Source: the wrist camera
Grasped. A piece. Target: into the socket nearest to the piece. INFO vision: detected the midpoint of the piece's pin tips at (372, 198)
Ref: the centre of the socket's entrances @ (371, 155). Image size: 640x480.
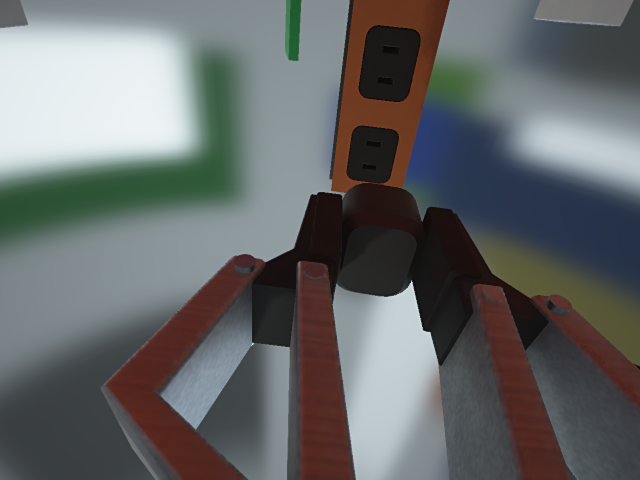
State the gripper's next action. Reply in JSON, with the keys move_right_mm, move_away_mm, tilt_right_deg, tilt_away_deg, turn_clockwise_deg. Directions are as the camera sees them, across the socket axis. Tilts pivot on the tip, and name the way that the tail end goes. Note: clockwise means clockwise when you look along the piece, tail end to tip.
{"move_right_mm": 0.2, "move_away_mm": -0.2, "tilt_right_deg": -1, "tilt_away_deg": 0, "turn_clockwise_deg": -2}
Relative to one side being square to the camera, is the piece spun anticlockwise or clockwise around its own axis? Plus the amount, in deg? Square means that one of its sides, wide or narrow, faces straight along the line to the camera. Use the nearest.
Clockwise, 15°
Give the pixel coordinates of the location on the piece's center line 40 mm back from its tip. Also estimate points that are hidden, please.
(376, 256)
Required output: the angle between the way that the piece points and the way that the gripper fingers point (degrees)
4°
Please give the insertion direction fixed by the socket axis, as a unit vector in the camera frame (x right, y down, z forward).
[0.12, -0.55, 0.82]
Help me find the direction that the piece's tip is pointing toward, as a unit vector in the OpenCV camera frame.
[0.11, -0.55, 0.83]
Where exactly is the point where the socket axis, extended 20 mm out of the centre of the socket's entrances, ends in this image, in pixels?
(372, 170)
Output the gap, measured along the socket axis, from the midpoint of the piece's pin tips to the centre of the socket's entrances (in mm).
49.1 mm
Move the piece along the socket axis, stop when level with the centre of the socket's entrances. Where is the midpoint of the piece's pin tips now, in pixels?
(371, 156)
